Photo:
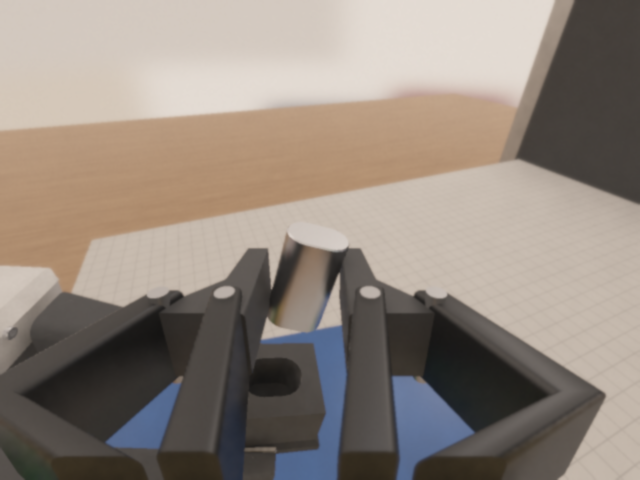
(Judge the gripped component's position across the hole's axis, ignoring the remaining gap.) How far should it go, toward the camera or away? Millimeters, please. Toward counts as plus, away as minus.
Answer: +6.2 mm
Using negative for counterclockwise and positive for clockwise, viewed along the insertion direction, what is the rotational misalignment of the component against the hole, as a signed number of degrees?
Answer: +11°
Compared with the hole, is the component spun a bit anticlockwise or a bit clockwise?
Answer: clockwise
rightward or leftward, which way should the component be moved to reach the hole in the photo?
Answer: leftward
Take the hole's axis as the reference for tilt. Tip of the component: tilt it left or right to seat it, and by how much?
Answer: Right by 4°
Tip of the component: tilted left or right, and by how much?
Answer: Left by 4°
